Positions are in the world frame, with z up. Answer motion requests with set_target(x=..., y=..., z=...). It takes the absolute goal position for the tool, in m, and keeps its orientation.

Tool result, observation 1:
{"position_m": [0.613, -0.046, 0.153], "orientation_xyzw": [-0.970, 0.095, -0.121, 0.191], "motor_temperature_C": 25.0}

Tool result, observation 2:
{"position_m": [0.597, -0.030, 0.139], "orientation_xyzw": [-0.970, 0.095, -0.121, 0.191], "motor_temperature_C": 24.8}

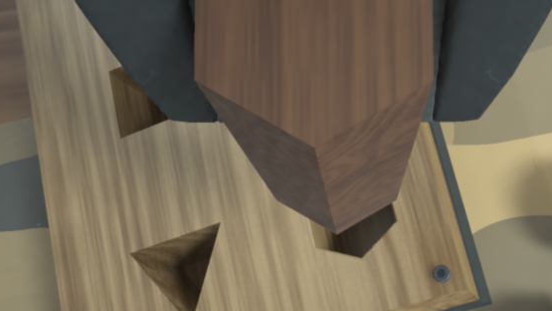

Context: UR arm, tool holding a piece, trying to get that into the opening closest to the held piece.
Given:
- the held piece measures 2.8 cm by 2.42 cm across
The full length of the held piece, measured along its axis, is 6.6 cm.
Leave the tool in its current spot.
set_target(x=0.597, y=-0.030, z=0.139)
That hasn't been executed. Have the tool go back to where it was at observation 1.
set_target(x=0.613, y=-0.046, z=0.153)
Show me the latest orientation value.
[-0.970, 0.095, -0.121, 0.191]
